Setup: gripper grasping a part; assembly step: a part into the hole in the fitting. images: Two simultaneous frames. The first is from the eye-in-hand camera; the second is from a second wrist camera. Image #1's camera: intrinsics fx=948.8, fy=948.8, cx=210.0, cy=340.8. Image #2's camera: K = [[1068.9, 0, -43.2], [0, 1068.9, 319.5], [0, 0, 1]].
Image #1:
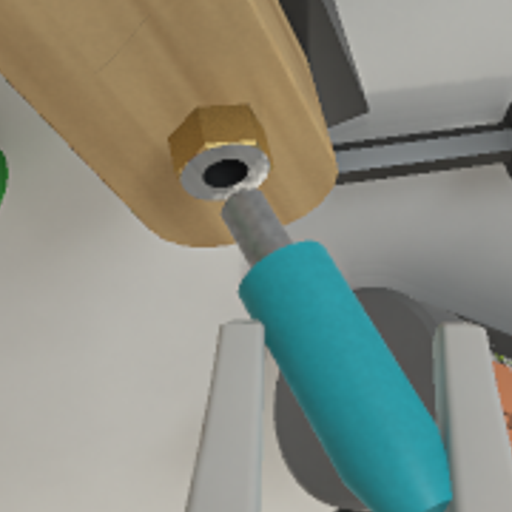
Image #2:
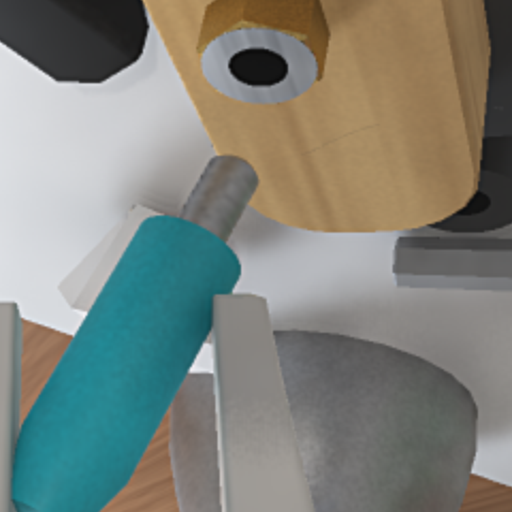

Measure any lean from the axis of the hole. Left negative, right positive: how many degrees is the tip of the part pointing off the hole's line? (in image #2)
15.2°
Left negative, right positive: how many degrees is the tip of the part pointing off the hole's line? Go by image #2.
15.2°
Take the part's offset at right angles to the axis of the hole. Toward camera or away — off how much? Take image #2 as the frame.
6 mm away from the camera.
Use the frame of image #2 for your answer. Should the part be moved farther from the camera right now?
No
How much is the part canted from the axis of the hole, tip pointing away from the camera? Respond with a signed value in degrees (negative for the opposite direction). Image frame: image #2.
-0.5
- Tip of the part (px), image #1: (239, 200)
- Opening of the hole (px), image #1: (225, 173)
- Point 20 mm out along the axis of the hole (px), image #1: (256, 311)
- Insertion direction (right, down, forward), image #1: [-0.17, -0.88, 0.45]
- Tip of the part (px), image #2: (236, 167)
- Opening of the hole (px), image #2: (258, 67)
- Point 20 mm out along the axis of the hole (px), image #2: (224, 235)
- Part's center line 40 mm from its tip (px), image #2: (46, 502)
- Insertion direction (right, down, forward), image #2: [0.27, -0.88, 0.40]
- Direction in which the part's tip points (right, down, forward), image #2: [0.51, -0.80, 0.32]
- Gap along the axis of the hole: 8 mm
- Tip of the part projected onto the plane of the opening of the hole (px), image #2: (250, 102)
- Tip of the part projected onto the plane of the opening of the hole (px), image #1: (226, 144)
